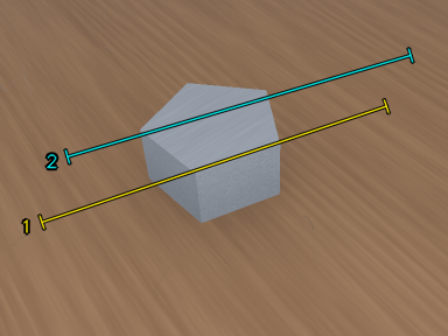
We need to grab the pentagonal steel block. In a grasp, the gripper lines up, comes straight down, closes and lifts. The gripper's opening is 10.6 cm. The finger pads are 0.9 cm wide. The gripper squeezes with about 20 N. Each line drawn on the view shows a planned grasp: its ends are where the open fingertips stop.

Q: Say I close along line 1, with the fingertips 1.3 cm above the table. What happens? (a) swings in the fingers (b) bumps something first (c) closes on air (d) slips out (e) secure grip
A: e
